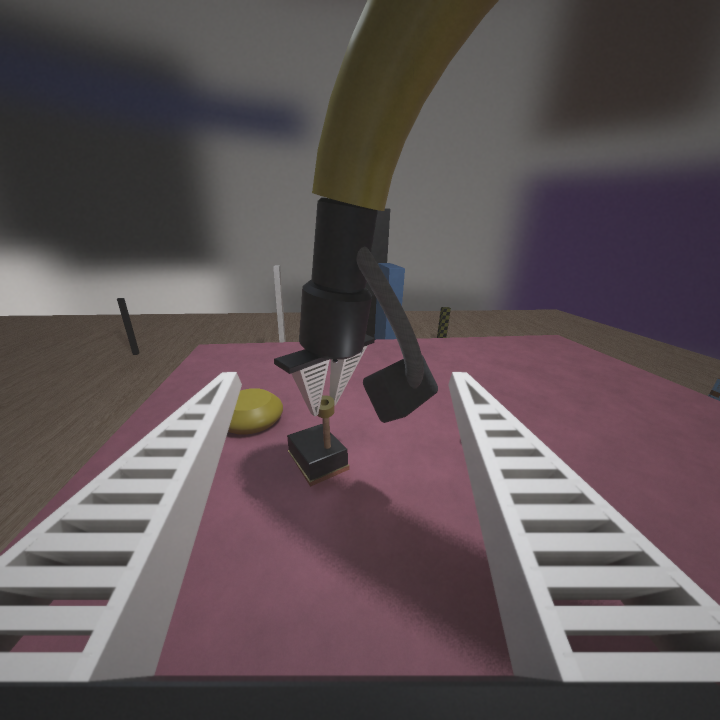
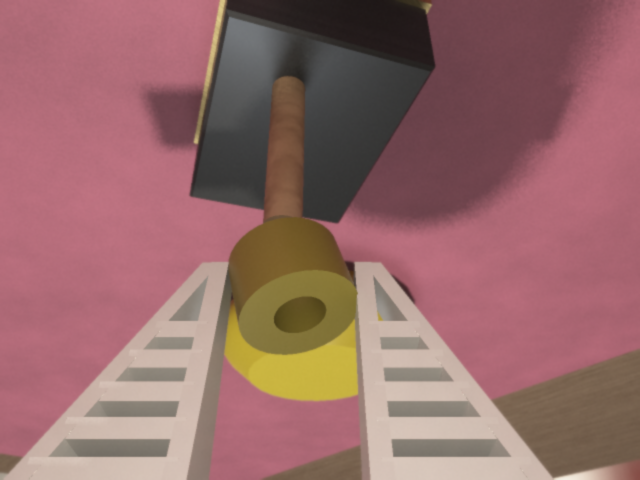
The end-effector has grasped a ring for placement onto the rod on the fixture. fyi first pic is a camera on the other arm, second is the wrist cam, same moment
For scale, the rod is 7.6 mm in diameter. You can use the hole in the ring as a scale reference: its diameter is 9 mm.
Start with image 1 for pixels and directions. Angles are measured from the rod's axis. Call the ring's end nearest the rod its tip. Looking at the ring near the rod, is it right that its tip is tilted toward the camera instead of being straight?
No
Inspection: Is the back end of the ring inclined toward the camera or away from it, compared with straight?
The back end is inclined 21° toward the camera.
